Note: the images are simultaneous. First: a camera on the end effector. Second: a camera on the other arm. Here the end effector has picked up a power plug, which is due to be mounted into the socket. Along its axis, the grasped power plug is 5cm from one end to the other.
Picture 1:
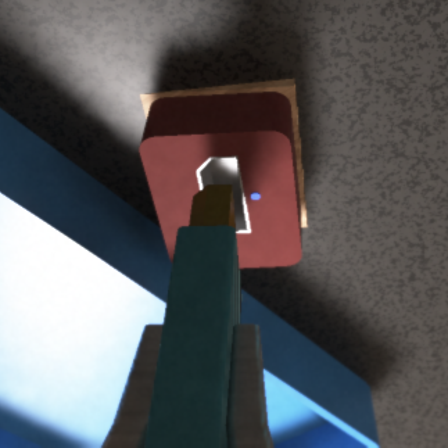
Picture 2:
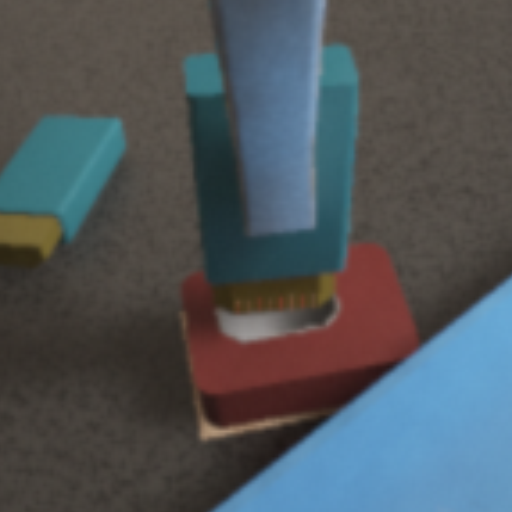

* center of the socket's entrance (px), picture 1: [223, 196]
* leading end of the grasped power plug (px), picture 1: [216, 220]
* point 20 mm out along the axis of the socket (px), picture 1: [214, 276]
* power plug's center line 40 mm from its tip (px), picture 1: [194, 425]
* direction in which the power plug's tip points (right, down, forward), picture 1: [0.00, -0.64, 0.77]
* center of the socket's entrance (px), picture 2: [280, 316]
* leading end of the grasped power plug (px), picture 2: [273, 296]
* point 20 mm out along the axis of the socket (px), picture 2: [274, 243]
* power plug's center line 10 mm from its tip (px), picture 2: [273, 258]
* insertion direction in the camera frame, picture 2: [0.00, 0.55, 0.83]
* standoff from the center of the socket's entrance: 7 mm
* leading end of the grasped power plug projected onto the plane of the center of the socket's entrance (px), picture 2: [275, 320]
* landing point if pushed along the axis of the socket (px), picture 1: [219, 193]

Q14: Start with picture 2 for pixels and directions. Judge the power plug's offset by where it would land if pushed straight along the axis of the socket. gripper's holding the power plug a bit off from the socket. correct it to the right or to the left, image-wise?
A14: to the right

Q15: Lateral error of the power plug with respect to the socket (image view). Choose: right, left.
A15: Left

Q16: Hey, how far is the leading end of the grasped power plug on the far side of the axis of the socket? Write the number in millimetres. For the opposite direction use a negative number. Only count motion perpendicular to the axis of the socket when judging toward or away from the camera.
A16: -1

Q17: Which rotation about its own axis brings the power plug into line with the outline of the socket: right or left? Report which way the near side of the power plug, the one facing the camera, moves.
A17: right

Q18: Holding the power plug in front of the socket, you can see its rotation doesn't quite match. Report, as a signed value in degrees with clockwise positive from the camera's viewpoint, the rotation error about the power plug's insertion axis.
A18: +4.0 degrees

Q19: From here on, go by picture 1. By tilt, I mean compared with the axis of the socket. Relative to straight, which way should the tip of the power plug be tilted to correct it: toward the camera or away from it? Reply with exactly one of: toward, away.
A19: away

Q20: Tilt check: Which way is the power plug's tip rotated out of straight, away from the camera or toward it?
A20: The tip is rotated 2.4° toward the camera.
